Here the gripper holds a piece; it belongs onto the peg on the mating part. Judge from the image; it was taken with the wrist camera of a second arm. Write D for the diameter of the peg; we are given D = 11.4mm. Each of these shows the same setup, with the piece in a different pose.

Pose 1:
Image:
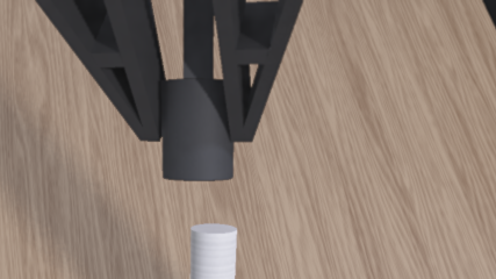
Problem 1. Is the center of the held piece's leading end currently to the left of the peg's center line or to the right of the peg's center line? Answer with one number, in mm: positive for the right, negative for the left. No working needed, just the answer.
-4
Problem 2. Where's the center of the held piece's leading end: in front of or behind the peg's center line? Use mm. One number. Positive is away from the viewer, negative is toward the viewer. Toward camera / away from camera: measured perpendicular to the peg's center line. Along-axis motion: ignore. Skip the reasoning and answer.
1

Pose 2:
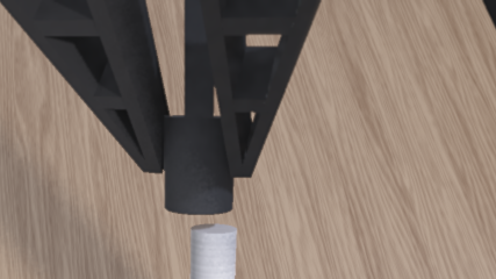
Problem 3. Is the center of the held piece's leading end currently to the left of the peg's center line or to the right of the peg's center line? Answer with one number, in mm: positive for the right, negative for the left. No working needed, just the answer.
-4
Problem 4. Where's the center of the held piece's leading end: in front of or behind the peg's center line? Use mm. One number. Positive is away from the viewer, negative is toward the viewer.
2

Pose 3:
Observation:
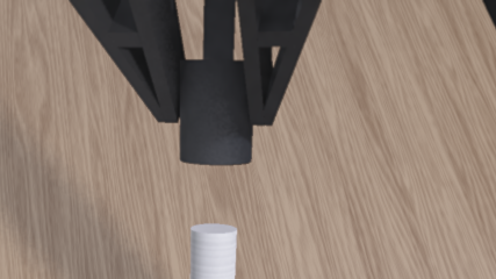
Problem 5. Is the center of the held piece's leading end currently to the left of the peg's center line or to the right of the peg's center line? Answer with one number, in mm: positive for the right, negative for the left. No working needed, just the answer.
0
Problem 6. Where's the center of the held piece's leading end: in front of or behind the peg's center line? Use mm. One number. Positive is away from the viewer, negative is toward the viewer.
0

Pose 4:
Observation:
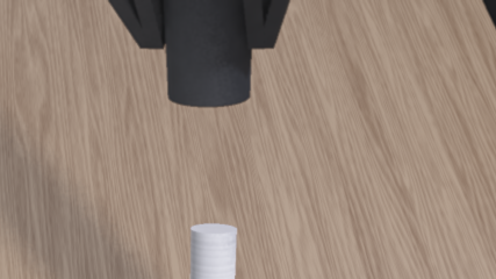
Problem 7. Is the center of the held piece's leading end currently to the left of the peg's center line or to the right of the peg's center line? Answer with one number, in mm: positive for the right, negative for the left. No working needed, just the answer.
-2
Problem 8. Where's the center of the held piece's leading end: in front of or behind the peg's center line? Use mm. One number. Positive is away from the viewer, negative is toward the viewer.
-13

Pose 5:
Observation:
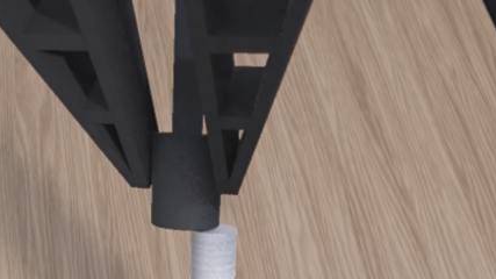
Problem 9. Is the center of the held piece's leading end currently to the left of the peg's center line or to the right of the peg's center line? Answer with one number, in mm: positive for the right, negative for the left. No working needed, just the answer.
-7
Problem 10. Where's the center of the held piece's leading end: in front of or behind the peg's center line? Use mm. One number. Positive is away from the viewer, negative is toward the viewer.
2

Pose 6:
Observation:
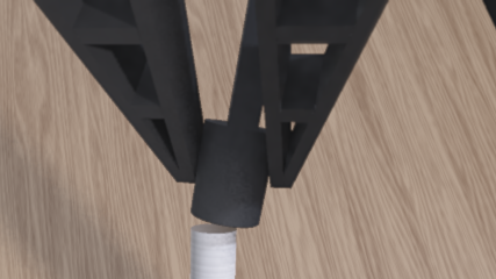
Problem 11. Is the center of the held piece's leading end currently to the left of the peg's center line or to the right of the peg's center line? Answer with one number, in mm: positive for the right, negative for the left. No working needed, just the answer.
3
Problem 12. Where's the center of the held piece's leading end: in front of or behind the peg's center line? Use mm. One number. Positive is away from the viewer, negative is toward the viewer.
-2

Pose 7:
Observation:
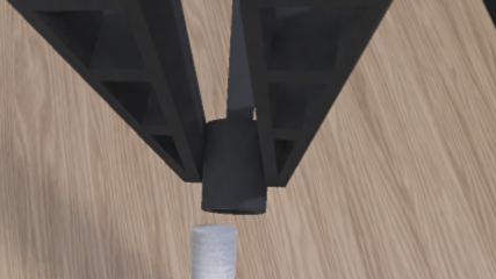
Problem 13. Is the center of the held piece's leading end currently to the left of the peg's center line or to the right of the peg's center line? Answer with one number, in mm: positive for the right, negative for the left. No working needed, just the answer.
5
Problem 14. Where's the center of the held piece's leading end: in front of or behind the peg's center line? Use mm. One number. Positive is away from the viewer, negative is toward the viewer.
10

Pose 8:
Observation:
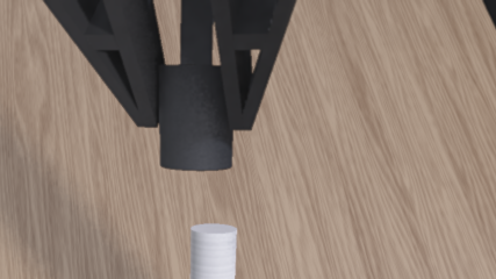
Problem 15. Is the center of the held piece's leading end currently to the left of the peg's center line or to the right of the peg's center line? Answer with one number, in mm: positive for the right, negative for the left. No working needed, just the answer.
-5
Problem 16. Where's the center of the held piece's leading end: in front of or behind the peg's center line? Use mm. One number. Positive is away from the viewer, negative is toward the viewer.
-2
